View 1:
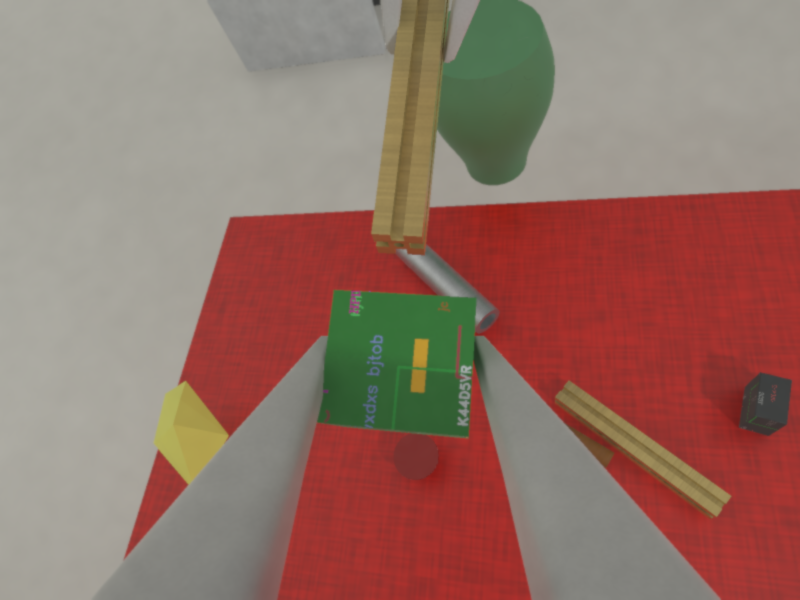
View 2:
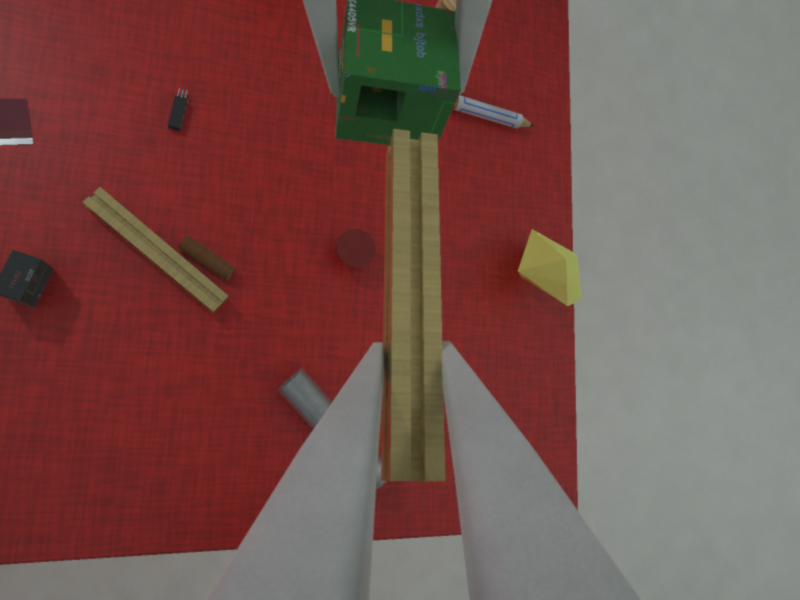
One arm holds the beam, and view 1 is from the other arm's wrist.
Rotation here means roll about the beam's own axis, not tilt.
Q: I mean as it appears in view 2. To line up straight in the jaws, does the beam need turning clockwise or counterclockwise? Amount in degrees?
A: 13 degrees counterclockwise
